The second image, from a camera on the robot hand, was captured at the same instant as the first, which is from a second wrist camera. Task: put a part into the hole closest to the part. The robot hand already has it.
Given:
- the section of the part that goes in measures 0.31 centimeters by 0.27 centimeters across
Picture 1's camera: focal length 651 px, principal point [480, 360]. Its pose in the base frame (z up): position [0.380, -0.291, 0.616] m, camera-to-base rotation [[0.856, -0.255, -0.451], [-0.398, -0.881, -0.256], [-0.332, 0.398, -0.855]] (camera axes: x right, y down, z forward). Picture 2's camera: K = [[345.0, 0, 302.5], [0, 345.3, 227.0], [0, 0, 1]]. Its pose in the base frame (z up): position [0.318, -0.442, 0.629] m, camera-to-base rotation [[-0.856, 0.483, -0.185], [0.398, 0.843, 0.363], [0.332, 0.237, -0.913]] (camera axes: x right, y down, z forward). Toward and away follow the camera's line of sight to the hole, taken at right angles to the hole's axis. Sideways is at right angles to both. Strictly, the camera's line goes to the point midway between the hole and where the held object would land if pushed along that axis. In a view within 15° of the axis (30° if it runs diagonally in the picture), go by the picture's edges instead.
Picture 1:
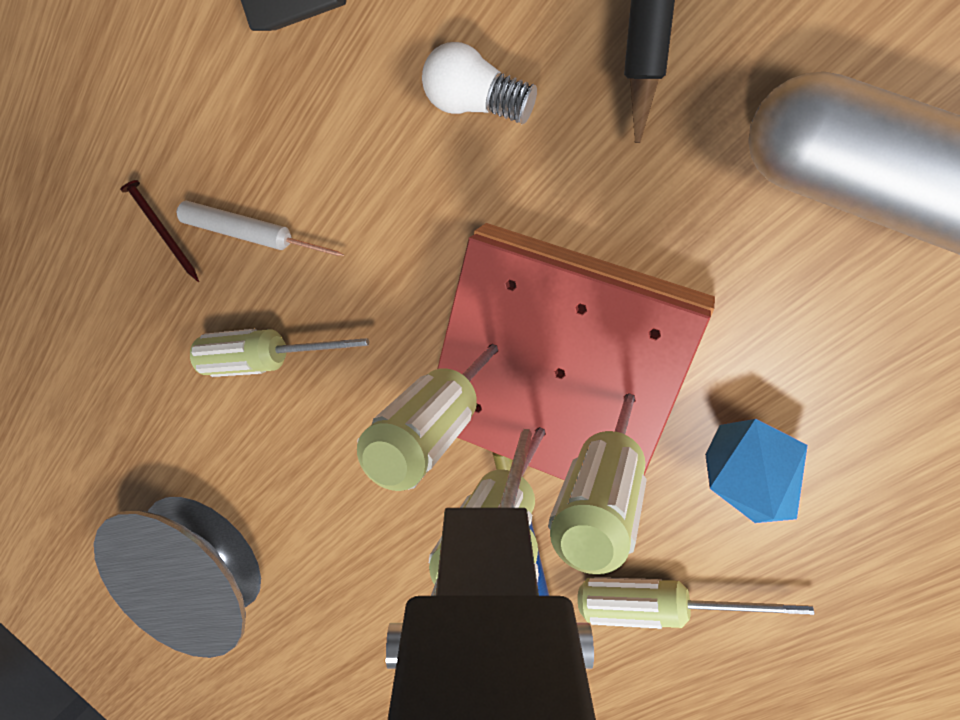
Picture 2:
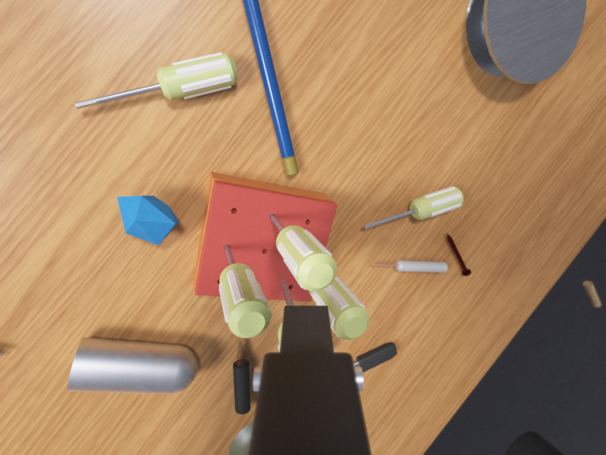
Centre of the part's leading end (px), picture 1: [526, 433]
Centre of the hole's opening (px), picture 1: [559, 373]
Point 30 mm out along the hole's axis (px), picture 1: [538, 409]
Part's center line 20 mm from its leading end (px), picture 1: [515, 474]
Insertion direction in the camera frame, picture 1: [0.31, -0.33, 0.89]
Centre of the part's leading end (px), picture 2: [282, 282]
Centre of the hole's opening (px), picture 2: [264, 251]
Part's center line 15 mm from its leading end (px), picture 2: [287, 295]
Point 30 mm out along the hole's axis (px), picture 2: [276, 272]
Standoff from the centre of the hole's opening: 43.8 mm
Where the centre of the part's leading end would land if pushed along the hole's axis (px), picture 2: [264, 250]
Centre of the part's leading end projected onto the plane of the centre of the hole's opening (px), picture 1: [560, 375]

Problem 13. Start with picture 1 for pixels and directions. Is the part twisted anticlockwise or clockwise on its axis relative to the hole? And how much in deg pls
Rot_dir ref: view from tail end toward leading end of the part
15° anticlockwise

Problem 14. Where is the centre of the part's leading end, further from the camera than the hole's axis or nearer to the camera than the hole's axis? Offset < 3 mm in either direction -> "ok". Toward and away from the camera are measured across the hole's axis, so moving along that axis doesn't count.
ok

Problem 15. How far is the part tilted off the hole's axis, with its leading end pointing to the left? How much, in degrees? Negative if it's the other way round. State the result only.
8

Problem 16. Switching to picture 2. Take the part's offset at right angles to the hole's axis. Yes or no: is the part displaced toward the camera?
Yes

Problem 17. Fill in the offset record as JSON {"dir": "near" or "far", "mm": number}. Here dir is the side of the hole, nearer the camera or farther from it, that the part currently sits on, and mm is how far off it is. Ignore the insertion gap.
{"dir": "near", "mm": 0.8}
